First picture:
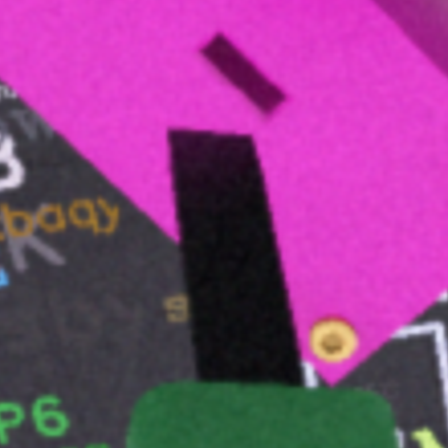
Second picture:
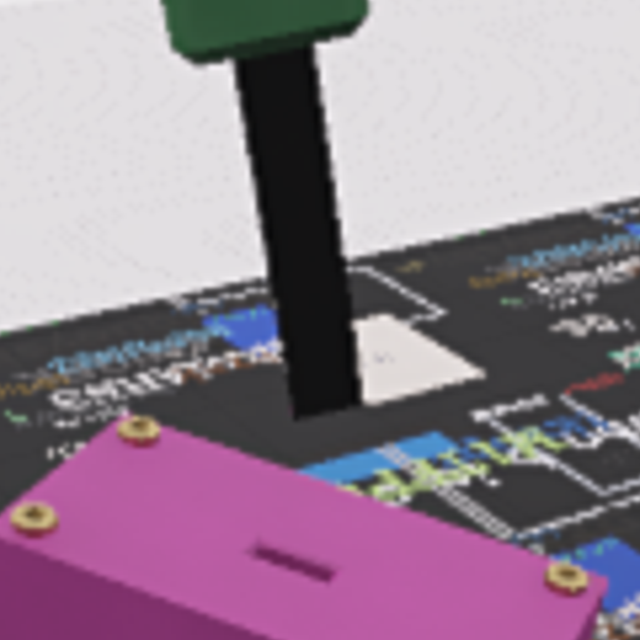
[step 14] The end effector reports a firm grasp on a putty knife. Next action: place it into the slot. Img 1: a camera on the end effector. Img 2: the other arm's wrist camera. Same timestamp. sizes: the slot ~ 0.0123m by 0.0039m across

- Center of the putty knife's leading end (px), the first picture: (210, 133)
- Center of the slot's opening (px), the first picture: (242, 76)
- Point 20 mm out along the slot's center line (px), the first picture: (224, 135)
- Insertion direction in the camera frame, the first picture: [0.02, -0.36, 0.93]
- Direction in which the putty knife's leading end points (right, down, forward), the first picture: [-0.19, -0.55, 0.81]
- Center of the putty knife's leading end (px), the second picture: (329, 412)
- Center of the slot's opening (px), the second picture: (293, 560)
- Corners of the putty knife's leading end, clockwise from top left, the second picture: (293, 418), (363, 403), (364, 405), (294, 420)
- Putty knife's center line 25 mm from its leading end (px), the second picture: (299, 223)
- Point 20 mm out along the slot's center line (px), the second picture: (311, 438)
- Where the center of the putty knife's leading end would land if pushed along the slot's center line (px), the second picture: (305, 567)
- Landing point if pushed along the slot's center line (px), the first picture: (234, 60)
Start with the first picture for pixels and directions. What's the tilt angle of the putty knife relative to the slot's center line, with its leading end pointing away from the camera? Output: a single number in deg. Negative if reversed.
-9
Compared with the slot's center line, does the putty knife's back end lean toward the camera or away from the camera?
Away
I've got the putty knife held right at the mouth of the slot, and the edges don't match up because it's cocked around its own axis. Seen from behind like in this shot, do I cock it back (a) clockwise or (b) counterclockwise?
a
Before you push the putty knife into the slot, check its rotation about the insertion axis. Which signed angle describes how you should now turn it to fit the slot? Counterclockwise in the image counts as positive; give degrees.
-34°
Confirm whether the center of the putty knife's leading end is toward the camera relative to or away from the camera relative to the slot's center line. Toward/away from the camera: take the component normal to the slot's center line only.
Toward
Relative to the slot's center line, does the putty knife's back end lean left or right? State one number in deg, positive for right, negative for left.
15
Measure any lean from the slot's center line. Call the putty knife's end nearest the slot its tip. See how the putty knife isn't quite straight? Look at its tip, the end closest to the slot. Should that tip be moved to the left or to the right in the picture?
Right
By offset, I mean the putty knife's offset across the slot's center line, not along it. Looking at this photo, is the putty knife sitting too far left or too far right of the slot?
It's sitting too far left.
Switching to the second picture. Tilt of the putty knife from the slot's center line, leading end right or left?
Right
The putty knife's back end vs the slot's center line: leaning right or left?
Left
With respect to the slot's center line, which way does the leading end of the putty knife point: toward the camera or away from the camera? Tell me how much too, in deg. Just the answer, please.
Toward, 6 degrees
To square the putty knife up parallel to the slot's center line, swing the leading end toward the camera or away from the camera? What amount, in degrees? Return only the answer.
Away, 6 degrees
